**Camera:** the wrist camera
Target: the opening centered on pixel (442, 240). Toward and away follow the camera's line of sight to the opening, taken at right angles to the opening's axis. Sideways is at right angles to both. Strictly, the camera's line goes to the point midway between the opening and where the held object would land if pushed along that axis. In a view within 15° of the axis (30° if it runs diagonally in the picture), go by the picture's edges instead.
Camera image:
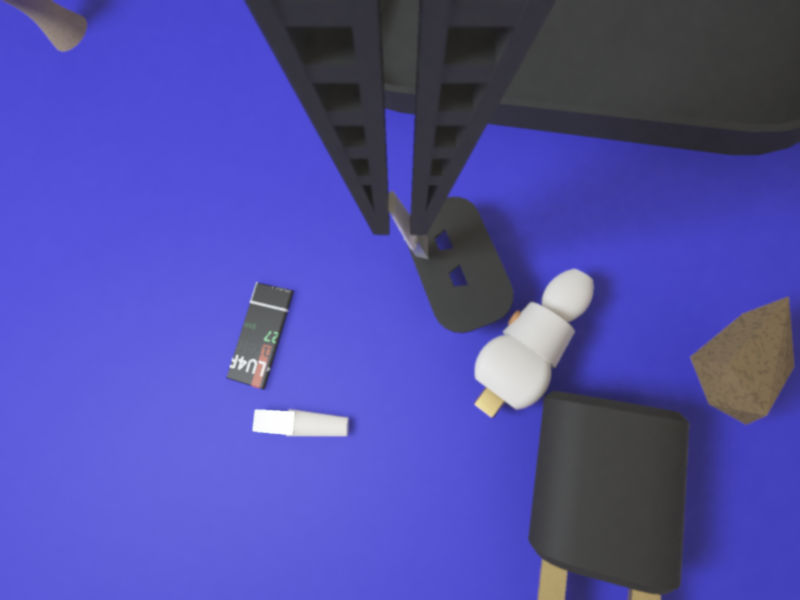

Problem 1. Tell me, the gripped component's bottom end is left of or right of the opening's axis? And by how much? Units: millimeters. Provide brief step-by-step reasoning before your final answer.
Leading end at x=422, y=249, opening at x=442, y=240
Gap along the axis ≈ 3.9 mm
Pushed straight in, it lands at x=424, y=252
Its miss has a component of 21.8 px left
Scale that way ≈ 3.02 px/mm
Offset = 21.8 / 3.02 = 7.2 mm
Answer: 7.2 mm left

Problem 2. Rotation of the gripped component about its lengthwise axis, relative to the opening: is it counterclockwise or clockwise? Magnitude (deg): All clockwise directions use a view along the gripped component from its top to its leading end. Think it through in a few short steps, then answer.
Across its leading end, its midline runs from x=415, y=249 to x=428, y=248
Matched to the opening, that would run from x=416, y=251 to x=427, y=246
So it's rolled about 19° clockwise
Answer: 19° clockwise

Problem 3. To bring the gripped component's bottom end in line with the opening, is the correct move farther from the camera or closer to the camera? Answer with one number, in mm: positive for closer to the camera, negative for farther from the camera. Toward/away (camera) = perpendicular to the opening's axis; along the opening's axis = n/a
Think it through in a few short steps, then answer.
Leading end at x=422, y=249, opening at x=442, y=240
Gap along the axis ≈ 3.9 mm
Pushed straight in, it lands at x=424, y=252
Its miss has a component of 1.3 px closer to the camera
Scale that way ≈ 2.79 px/mm
Offset = 1.3 / 2.79 = 0.5 mm
Answer: -0.5

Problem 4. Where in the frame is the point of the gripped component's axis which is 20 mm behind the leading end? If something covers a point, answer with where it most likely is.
x=407, y=226

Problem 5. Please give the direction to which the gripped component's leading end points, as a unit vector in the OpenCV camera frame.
[0.26, 0.21, 0.94]

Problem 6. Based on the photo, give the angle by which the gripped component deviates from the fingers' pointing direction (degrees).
16

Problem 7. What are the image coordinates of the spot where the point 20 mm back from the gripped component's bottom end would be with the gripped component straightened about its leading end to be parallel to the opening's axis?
x=407, y=226

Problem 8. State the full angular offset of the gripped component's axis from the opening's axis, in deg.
0
